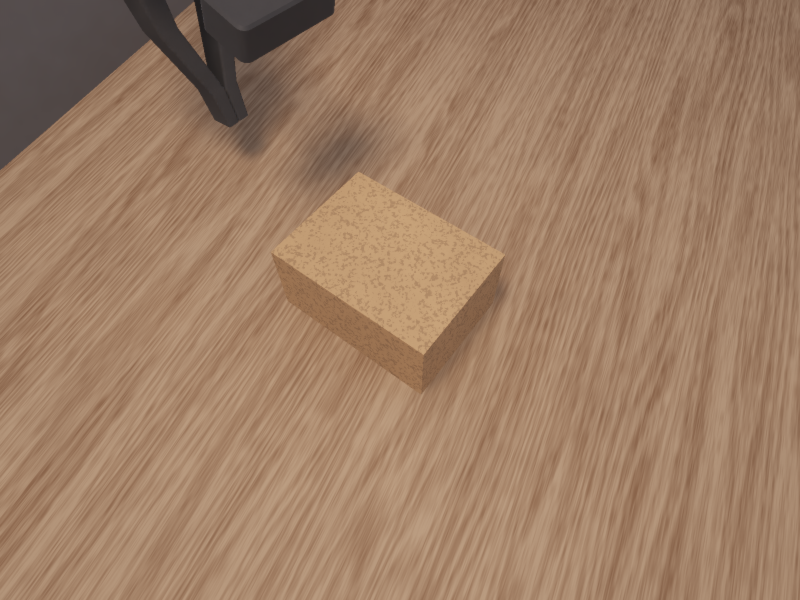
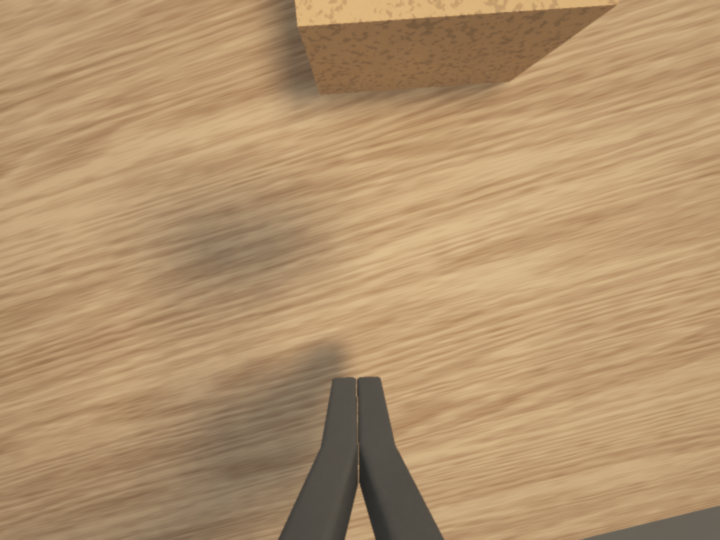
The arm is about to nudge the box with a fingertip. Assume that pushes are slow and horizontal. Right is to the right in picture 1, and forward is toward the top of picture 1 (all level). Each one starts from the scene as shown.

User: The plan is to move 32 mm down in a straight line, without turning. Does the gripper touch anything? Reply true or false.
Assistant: false

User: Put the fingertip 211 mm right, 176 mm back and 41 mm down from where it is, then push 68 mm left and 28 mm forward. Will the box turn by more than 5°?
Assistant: No.

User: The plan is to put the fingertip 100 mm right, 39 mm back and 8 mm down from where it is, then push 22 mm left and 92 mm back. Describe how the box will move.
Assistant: It slides, and turns counterclockwise by about 30° (seen from above).

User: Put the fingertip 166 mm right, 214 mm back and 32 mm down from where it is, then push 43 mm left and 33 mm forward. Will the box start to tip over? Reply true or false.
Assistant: false

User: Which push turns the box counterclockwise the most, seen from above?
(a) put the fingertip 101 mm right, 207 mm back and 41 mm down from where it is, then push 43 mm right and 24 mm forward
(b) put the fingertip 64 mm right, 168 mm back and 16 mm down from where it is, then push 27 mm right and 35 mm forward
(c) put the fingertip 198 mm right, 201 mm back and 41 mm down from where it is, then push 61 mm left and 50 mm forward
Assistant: (a)

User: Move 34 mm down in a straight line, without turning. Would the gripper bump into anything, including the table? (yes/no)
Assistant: no
